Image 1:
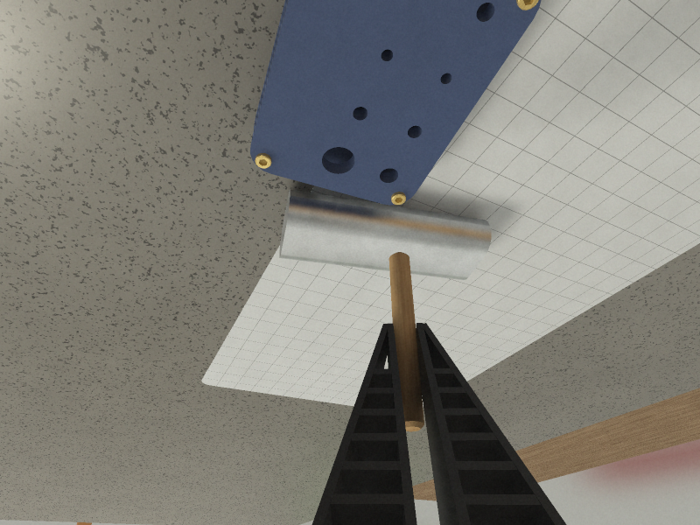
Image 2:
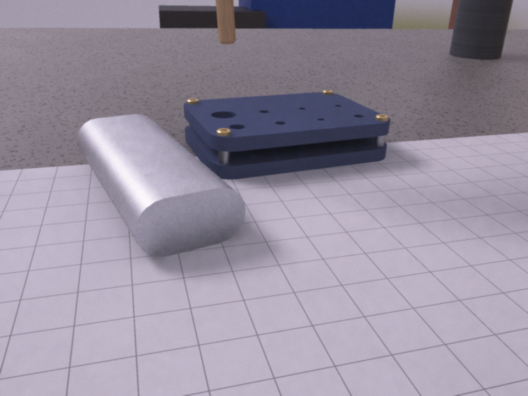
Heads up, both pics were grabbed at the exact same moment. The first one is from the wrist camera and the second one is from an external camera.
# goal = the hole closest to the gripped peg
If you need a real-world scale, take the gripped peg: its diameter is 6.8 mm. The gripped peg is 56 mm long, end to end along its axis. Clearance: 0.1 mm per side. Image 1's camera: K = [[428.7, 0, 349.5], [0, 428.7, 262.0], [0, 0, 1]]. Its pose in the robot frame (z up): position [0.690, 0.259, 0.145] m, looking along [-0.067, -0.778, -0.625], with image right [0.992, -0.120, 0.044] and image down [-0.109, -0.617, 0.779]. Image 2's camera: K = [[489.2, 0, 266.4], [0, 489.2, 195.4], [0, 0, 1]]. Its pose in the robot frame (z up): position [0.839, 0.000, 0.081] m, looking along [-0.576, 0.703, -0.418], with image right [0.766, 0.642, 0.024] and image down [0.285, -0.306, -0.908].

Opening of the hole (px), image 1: (388, 175)
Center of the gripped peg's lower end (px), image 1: (399, 256)
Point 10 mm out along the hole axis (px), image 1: (391, 193)
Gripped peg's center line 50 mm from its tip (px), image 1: (409, 405)
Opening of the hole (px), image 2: (237, 126)
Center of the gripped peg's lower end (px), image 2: (227, 43)
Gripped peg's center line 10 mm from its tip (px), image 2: (225, 17)
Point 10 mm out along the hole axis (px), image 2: (237, 104)
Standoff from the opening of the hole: 35.3 mm
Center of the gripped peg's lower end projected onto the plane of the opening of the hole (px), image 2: (228, 129)
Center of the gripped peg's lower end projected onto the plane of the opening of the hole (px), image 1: (388, 185)
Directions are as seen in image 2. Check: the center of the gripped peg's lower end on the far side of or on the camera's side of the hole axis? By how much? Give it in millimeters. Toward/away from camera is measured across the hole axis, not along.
Camera's side, 3.4 mm
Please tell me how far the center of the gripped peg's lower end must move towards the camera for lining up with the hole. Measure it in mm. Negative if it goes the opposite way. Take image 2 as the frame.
-3.4
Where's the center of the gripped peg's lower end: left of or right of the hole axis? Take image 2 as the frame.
Left
